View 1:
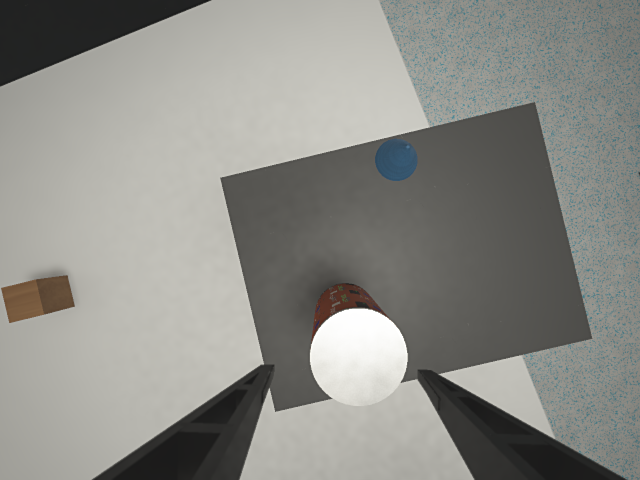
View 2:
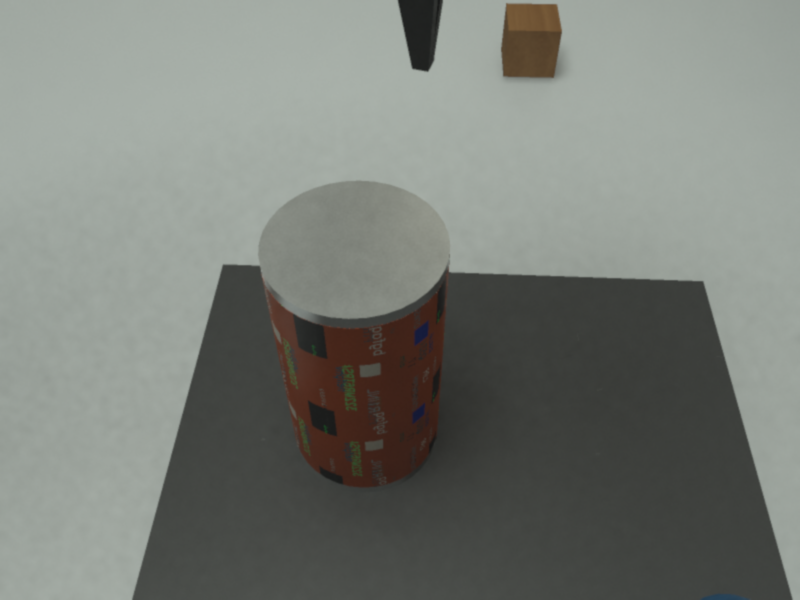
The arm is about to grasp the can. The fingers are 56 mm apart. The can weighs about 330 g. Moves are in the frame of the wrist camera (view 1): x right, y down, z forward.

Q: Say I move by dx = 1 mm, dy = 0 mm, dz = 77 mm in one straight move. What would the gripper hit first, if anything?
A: Nothing

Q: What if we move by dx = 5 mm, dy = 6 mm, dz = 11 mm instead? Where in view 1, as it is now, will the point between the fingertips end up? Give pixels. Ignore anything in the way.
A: (353, 374)

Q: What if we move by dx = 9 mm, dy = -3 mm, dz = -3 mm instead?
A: (370, 367)

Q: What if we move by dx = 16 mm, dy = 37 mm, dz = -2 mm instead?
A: (388, 470)

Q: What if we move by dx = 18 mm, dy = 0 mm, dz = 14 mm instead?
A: (384, 357)

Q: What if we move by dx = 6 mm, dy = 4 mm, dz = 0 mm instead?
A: (361, 382)

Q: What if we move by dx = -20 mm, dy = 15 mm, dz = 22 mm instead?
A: (298, 382)

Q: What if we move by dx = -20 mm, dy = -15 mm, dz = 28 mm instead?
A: (299, 315)
